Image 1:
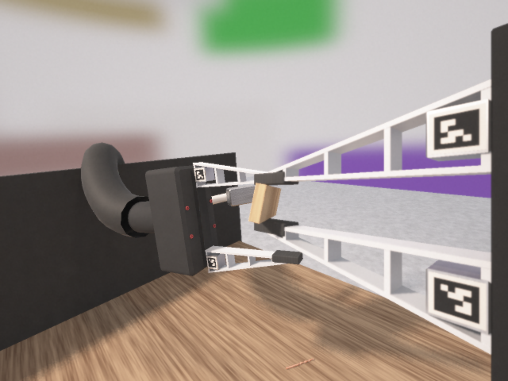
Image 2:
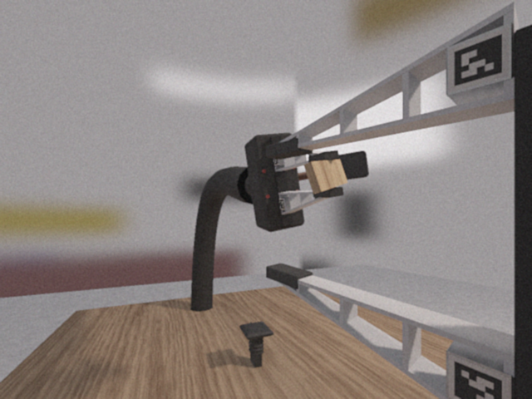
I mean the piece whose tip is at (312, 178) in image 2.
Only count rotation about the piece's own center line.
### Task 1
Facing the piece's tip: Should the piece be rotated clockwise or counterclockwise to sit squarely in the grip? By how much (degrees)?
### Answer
11° clockwise
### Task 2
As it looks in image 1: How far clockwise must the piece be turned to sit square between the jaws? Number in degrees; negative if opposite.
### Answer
-11
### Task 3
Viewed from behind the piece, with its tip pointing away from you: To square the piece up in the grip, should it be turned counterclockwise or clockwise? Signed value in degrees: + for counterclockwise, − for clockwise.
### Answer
11
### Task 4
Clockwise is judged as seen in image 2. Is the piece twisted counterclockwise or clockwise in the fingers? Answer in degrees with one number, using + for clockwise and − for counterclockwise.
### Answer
-11
